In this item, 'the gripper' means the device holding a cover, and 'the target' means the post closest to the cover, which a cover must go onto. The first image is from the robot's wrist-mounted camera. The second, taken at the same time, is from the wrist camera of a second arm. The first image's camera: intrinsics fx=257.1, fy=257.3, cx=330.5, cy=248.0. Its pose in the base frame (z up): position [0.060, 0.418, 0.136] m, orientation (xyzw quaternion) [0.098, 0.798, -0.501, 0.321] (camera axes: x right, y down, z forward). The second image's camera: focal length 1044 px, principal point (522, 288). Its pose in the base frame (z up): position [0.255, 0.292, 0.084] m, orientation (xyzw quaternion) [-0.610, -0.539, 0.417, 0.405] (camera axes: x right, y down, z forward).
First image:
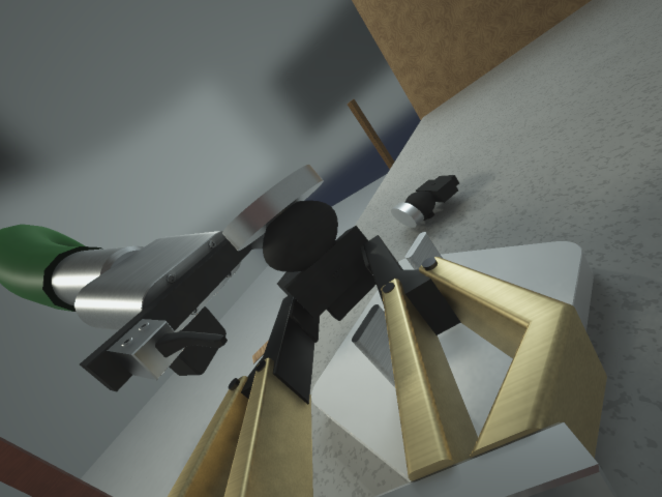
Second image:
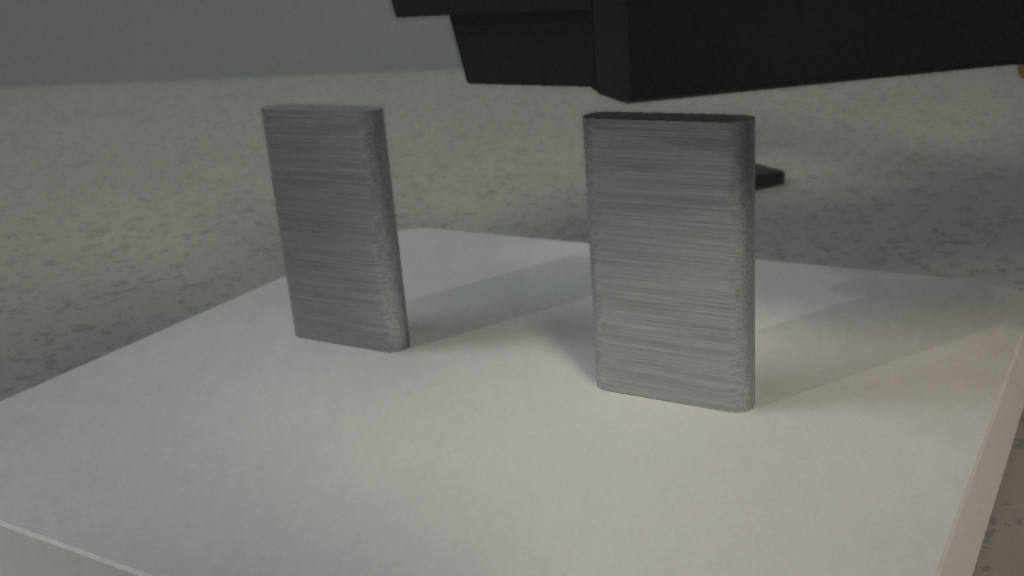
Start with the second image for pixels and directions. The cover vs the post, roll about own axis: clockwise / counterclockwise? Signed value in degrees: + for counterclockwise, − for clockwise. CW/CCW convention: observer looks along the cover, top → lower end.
-15
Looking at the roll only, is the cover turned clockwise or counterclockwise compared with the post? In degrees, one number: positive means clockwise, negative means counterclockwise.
15
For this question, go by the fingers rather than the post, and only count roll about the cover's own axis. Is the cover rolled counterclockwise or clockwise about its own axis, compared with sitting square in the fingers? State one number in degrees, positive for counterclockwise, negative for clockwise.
28
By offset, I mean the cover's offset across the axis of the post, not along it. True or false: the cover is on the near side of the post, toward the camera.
True
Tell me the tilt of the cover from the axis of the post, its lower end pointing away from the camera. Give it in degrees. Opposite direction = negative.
8
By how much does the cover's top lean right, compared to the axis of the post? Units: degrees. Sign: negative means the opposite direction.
-9
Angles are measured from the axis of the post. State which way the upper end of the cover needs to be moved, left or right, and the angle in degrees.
Right, 9 degrees
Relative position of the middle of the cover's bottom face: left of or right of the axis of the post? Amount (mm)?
left, 11.2 mm
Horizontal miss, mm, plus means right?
-11.2 mm
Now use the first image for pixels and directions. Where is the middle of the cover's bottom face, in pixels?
(356, 299)
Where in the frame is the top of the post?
(365, 322)
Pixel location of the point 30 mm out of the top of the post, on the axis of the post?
(329, 281)
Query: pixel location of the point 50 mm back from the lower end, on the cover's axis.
(295, 229)
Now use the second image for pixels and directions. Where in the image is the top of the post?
(665, 116)
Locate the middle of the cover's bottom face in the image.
(577, 70)
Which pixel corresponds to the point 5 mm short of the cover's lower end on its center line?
(569, 32)
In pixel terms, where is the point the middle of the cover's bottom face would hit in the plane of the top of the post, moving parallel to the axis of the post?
(580, 126)
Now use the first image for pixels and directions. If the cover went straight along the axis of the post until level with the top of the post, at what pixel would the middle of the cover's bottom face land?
(364, 308)
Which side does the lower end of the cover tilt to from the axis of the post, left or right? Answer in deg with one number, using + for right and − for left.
0
